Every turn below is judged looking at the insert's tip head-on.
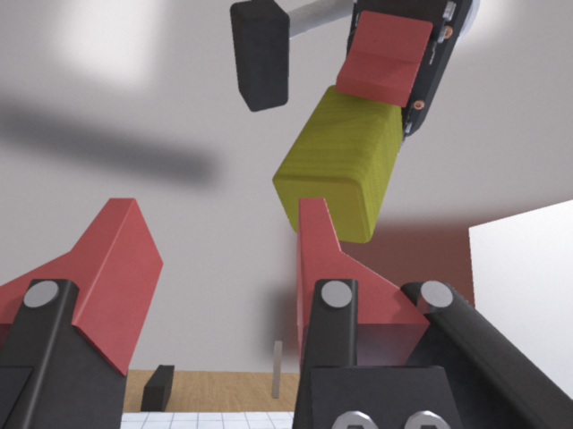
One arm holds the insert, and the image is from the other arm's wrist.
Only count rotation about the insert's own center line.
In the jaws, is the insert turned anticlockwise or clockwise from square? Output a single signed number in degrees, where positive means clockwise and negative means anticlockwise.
-19
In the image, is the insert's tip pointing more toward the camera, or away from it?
toward
